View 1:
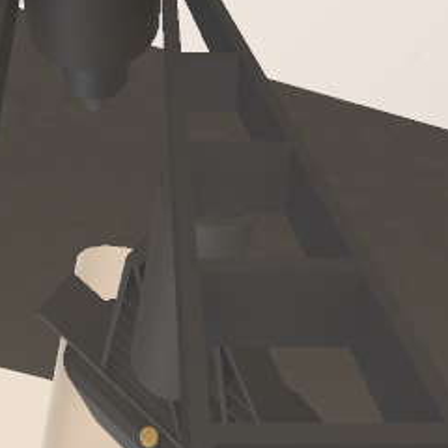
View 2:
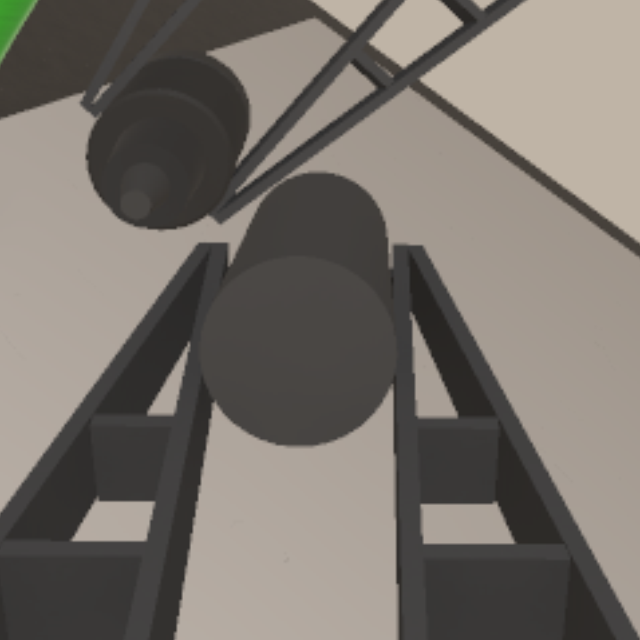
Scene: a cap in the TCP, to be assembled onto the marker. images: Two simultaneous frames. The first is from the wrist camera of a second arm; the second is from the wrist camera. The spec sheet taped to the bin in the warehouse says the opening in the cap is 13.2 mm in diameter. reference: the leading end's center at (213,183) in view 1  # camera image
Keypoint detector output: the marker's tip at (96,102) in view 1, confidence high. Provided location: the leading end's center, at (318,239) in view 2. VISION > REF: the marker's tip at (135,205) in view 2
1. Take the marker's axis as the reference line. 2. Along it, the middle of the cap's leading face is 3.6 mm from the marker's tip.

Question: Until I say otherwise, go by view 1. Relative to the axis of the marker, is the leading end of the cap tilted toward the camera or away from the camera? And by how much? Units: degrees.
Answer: 6 degrees away

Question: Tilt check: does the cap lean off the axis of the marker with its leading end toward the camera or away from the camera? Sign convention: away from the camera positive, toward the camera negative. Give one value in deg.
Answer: 6

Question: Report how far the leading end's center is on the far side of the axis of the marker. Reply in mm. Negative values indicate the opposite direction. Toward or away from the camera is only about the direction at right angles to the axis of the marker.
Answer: -11.7

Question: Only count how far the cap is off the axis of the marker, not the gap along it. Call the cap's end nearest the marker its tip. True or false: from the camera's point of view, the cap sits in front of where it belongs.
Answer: True

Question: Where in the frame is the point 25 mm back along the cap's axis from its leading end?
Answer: (192,276)

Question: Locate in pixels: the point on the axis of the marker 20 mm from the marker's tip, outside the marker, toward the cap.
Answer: (99,171)

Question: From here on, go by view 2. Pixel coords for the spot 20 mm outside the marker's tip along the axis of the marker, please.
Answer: (105,260)

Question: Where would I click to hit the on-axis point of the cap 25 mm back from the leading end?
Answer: (310,284)

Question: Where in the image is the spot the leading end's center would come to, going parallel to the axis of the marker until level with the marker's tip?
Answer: (319,230)

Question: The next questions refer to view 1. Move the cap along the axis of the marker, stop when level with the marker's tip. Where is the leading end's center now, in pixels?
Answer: (214,170)
